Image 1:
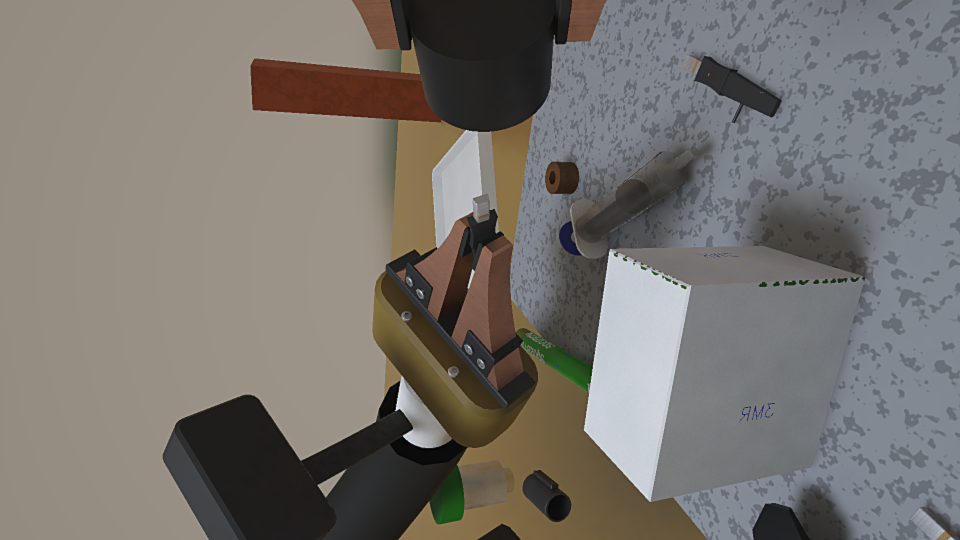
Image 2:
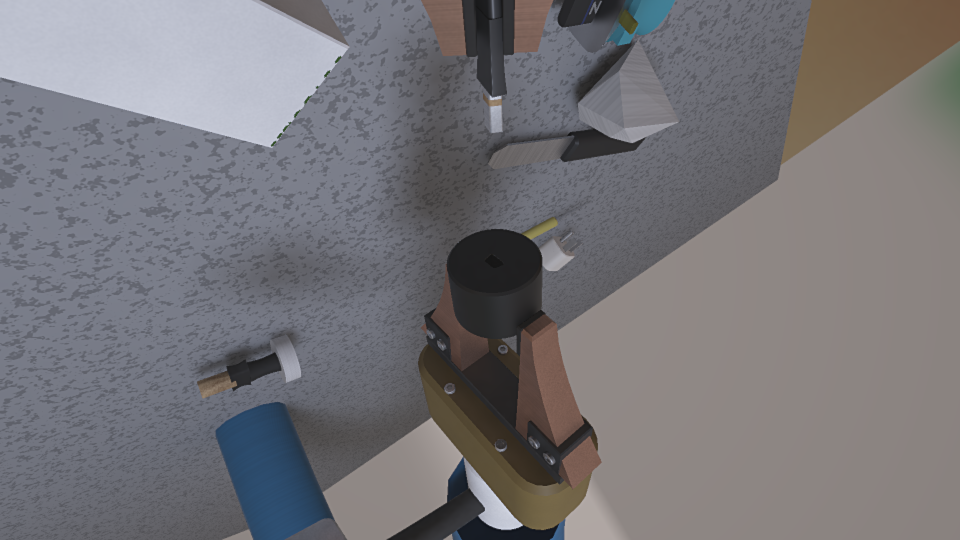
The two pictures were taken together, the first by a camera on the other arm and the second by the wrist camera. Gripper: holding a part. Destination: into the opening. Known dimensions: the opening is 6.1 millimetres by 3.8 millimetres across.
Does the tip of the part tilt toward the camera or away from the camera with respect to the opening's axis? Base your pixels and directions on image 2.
away
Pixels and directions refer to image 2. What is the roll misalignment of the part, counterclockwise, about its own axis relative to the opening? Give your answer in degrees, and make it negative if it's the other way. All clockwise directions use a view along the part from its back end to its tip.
-18
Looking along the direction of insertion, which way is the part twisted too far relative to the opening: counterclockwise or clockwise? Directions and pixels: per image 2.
clockwise
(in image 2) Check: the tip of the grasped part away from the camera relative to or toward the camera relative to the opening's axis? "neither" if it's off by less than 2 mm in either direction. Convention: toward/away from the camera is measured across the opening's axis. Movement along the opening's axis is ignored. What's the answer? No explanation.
toward
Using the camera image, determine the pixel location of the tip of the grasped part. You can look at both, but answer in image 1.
(481, 199)
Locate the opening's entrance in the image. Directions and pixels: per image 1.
(484, 86)
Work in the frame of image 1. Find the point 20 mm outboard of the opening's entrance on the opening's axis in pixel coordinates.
(488, 140)
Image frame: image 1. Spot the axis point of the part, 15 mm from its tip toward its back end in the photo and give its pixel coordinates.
(482, 223)
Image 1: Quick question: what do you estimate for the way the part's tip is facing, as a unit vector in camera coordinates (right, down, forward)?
[-0.03, -0.44, -0.90]
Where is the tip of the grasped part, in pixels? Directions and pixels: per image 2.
(493, 127)
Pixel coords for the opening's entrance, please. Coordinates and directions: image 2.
(493, 261)
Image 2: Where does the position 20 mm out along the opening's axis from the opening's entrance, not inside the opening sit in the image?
(489, 211)
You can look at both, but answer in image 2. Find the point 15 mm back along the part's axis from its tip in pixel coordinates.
(490, 69)
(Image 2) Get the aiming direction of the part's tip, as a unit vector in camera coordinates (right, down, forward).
[0.05, 0.68, 0.73]
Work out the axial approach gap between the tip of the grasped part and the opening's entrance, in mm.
48.8 mm
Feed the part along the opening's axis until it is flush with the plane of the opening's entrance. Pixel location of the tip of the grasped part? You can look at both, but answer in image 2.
(502, 267)
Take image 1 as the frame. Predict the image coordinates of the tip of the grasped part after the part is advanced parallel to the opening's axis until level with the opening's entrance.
(468, 87)
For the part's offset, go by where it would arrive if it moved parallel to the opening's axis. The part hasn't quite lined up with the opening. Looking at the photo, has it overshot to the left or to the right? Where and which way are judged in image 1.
It has overshot to the left.
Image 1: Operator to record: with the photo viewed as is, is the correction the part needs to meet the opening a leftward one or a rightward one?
Rightward
